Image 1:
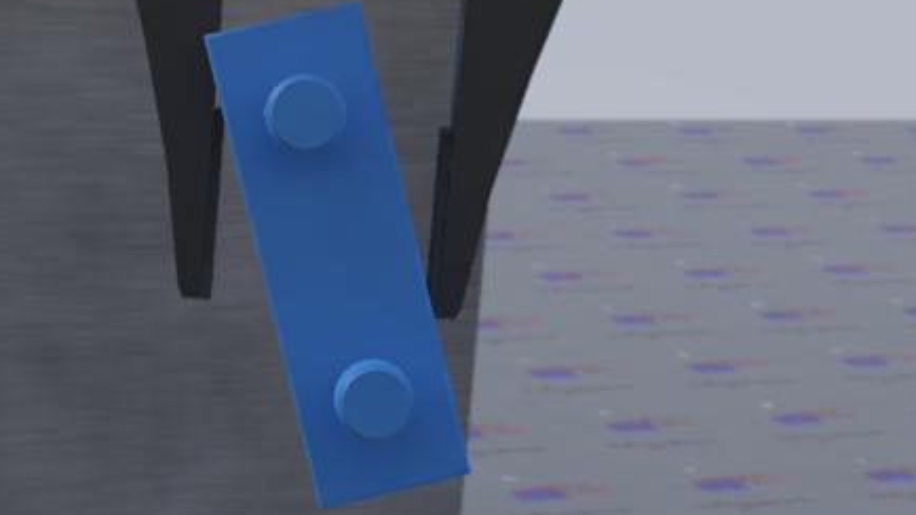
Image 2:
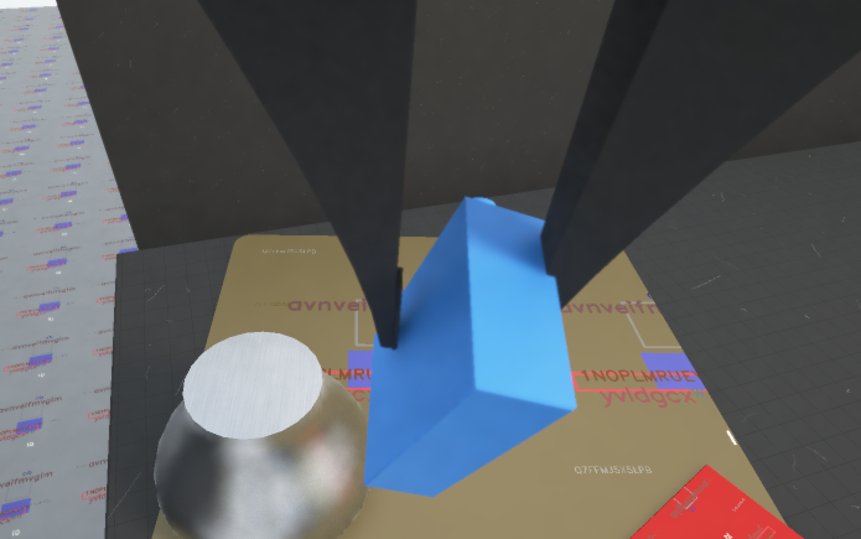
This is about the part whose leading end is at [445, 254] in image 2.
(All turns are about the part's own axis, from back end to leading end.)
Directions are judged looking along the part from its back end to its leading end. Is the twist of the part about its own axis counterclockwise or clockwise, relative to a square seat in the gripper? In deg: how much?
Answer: clockwise, 18.2°
